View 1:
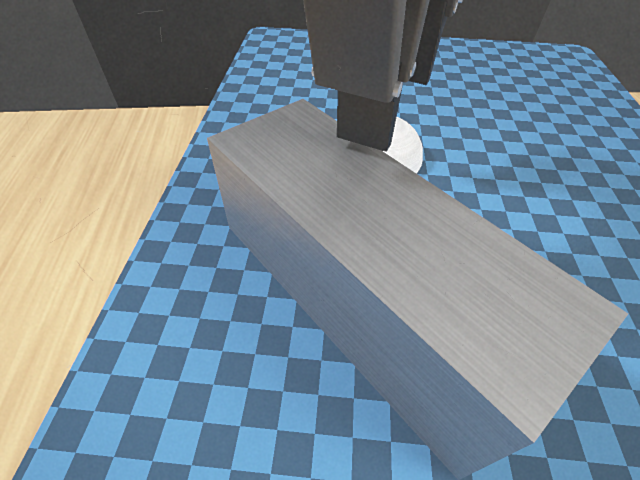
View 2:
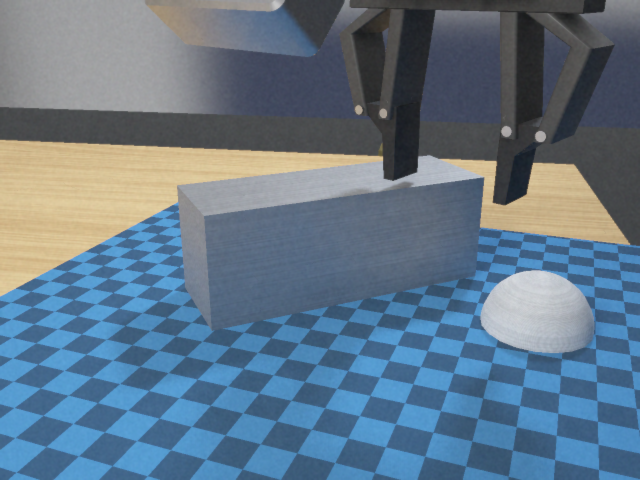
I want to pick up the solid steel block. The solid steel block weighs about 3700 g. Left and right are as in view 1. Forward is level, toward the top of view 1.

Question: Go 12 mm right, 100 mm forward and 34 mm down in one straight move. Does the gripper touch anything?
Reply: Yes.
